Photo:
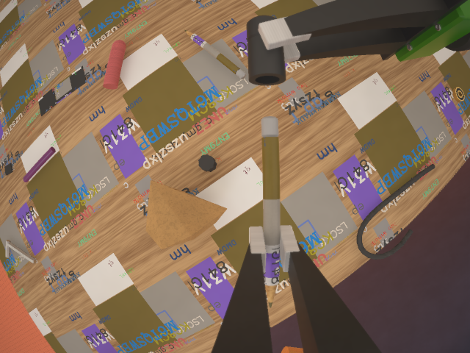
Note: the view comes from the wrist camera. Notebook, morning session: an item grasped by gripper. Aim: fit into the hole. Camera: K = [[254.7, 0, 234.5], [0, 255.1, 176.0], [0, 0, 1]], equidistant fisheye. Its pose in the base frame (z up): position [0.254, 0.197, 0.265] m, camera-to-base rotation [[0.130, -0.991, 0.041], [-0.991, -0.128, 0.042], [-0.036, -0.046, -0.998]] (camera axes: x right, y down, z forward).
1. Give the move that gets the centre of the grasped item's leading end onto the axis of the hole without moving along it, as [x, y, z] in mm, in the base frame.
[-0.1, 0.2, 0.5]
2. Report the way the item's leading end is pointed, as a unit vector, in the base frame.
[0.99, 0.15, 0.08]
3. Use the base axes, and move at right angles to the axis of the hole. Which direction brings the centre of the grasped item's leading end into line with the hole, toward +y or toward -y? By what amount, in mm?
0.2 mm +y
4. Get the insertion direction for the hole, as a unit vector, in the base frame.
[0.99, 0.15, 0.08]
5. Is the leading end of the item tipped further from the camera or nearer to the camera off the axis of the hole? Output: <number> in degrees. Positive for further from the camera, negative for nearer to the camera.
0
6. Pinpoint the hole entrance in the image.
x=267, y=79
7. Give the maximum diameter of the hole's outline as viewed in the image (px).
24
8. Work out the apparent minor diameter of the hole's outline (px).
8
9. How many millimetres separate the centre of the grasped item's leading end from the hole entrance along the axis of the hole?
19.5 mm
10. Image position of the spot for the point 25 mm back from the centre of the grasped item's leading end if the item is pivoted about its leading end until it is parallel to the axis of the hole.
x=271, y=168
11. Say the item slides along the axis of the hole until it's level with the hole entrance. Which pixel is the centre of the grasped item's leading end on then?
x=267, y=80
